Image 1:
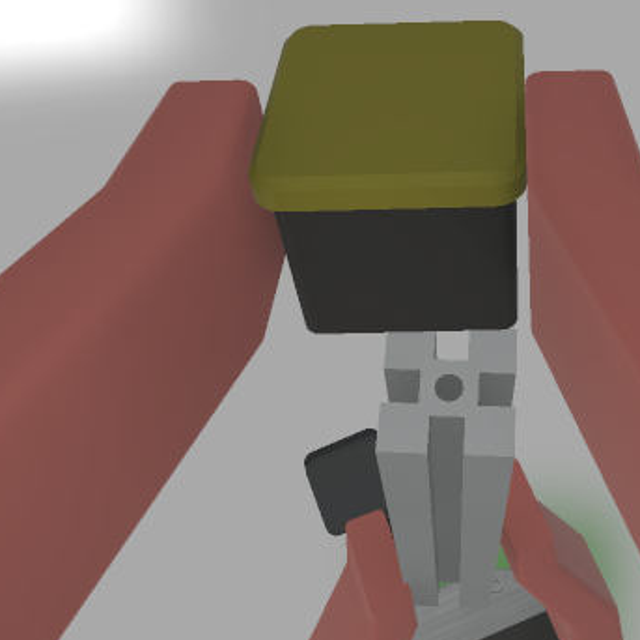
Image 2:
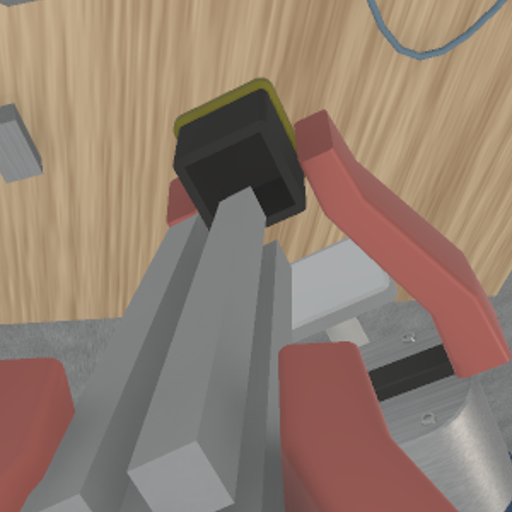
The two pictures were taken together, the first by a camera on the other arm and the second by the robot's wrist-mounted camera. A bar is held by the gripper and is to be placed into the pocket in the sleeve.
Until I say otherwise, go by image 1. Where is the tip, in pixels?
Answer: (449, 387)

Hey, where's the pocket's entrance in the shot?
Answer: (417, 252)

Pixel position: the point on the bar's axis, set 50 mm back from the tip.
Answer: (450, 483)

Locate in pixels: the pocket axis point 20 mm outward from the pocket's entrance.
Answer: (431, 347)

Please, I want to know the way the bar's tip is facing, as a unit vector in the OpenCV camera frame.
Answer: [0.05, -0.55, -0.84]

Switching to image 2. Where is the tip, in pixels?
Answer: (231, 248)

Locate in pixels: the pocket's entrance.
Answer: (240, 186)

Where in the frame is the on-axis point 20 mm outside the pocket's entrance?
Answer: (239, 224)

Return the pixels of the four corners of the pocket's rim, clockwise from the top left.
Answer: (184, 167), (260, 131), (295, 204), (223, 236)

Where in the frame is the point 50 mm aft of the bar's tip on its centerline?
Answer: (213, 323)

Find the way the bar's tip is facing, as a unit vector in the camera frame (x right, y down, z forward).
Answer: [0.00, -0.45, 0.89]

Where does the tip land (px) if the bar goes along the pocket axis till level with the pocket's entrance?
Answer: (234, 188)

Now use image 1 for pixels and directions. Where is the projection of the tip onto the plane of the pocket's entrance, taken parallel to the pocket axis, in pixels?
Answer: (431, 250)

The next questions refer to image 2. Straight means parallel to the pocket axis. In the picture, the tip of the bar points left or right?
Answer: right

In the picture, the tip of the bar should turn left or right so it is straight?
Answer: left

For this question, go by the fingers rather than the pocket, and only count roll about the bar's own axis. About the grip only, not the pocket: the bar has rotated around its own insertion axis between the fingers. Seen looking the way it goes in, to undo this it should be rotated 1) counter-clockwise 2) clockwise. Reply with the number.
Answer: 2

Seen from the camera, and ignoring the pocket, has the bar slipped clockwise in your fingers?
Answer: No

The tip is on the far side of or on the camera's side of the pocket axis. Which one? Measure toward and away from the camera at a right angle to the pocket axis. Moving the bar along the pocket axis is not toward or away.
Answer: far side

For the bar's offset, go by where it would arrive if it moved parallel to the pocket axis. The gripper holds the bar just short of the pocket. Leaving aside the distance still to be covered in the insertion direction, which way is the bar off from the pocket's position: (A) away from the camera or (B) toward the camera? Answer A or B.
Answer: A

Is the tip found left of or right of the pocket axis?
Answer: left

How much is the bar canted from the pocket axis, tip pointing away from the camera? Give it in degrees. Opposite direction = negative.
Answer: 13.9
